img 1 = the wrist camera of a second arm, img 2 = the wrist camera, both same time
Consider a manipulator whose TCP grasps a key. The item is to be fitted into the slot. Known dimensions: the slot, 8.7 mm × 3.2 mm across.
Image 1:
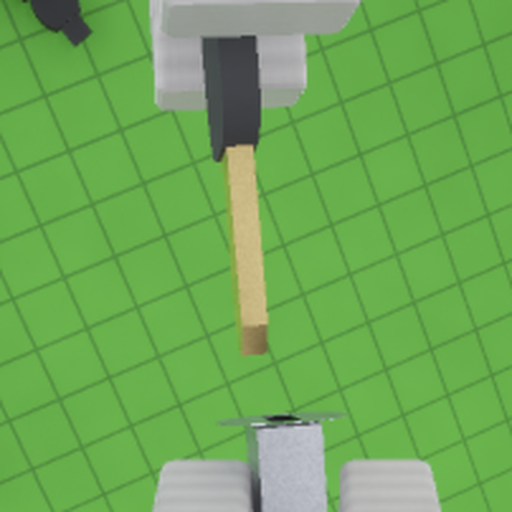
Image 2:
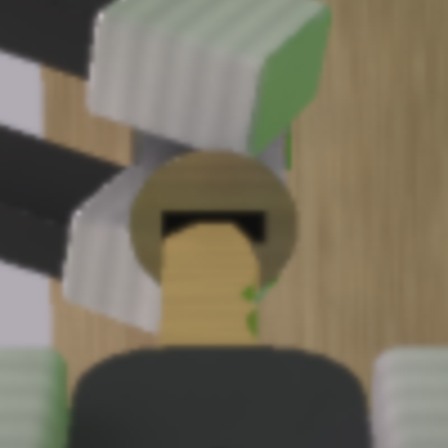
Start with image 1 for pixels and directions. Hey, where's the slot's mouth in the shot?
(281, 418)
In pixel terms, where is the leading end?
(253, 354)
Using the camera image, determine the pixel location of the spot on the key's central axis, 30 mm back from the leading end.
(228, 59)
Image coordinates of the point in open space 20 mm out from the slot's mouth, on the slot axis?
(268, 226)
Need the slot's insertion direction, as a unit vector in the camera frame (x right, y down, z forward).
[0.07, 0.99, 0.10]
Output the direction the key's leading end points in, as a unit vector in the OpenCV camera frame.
[0.08, 0.99, 0.10]
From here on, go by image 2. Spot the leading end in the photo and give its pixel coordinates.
(216, 238)
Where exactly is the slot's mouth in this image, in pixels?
(213, 227)
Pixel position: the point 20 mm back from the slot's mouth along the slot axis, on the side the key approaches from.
(216, 349)
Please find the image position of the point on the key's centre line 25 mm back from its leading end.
(218, 403)
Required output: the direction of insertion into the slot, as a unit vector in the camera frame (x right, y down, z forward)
[0.00, -0.48, 0.88]
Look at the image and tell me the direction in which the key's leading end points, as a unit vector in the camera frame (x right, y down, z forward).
[0.01, -0.47, 0.88]
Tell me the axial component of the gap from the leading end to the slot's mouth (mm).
6.9 mm
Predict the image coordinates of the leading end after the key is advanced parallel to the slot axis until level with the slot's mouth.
(215, 200)
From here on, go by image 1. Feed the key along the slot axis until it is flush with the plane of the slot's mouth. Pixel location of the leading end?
(257, 420)
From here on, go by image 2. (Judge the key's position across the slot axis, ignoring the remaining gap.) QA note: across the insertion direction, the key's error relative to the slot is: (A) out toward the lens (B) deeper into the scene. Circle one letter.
A
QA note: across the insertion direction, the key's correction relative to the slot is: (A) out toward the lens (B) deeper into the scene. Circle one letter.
B
